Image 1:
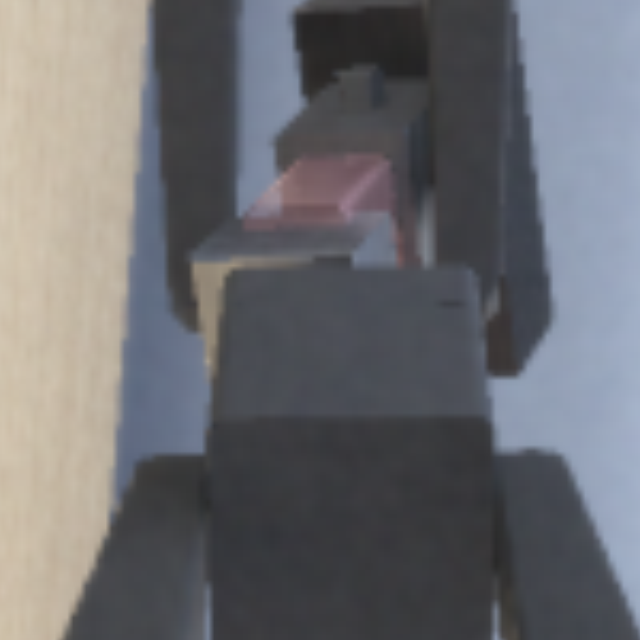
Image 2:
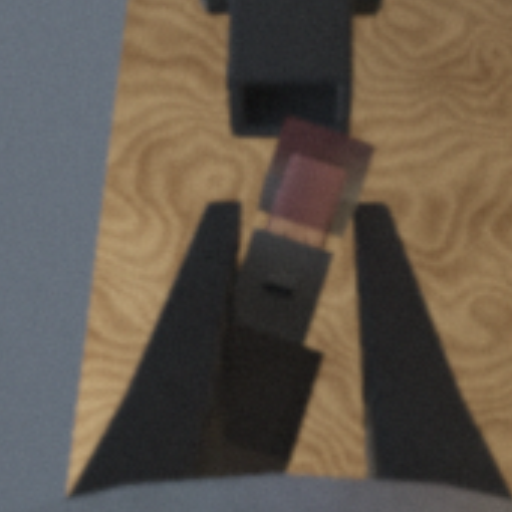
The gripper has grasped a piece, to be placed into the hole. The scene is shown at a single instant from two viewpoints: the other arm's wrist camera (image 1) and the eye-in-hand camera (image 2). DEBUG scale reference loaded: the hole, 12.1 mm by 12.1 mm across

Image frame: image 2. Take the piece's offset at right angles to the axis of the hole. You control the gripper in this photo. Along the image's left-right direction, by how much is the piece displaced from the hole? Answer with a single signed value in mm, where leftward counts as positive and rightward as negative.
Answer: -4.6 mm
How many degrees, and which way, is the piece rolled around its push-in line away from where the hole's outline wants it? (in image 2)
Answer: 8° clockwise.
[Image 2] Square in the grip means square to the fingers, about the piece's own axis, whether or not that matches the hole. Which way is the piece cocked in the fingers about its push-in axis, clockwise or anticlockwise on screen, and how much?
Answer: clockwise, 7°
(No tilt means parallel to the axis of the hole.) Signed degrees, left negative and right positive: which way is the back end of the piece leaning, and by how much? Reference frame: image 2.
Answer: -17°
